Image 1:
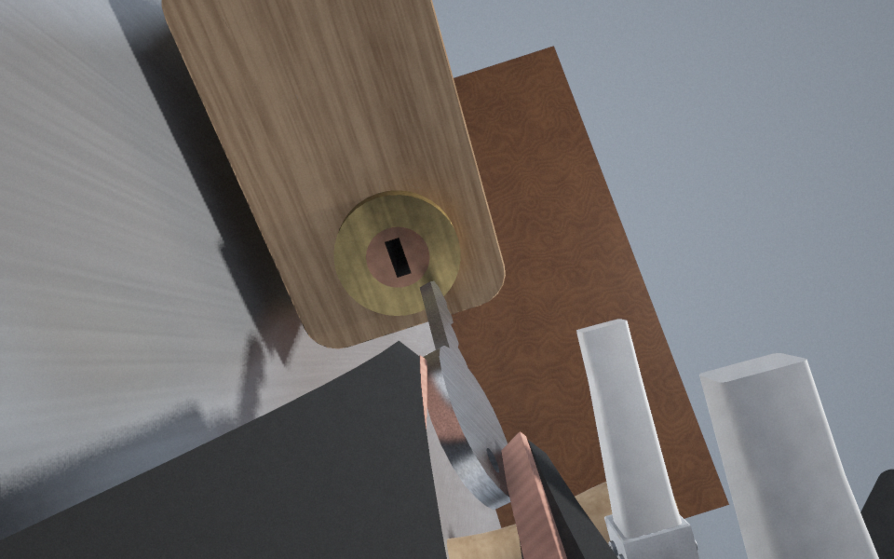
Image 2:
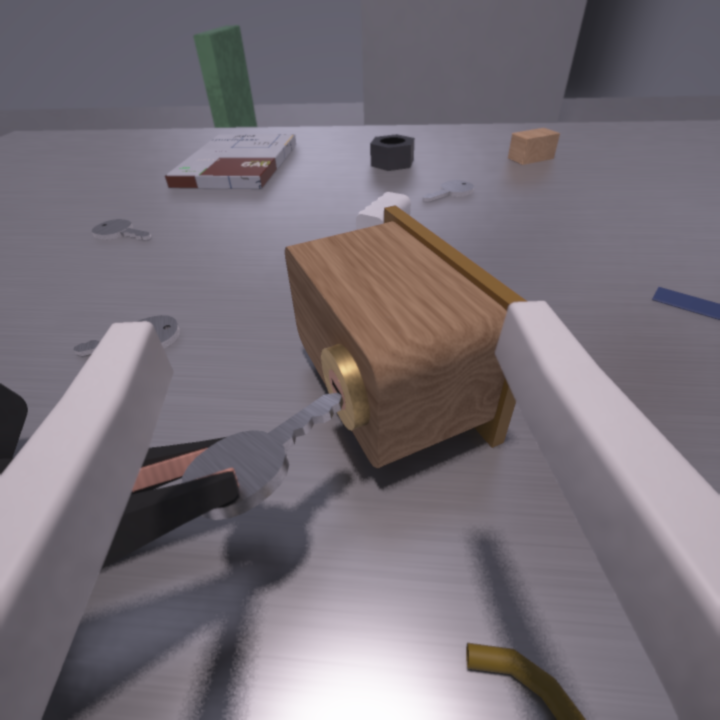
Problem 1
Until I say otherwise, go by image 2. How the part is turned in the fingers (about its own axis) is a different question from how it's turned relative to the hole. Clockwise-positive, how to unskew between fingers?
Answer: -21.0°
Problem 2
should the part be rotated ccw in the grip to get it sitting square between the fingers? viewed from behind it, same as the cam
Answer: yes
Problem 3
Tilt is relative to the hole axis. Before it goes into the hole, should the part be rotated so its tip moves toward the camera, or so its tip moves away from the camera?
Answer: It should be rotated so its tip moves toward the camera.
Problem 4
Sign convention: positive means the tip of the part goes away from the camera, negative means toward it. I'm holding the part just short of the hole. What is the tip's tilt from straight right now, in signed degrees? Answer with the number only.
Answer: 14.0
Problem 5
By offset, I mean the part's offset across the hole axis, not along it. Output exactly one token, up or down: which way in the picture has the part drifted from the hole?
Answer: down
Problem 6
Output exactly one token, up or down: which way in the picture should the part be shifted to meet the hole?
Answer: up
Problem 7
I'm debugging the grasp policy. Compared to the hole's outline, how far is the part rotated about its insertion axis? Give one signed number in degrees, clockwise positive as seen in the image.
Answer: -14.3°
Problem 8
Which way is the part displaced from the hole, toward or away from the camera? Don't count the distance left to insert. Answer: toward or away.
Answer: toward
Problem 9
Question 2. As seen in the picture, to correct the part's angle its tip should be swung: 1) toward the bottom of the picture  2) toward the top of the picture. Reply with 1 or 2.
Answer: 1
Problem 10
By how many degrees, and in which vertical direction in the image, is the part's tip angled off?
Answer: 13.7° up
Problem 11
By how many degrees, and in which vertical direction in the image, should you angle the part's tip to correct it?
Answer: 13.7° down
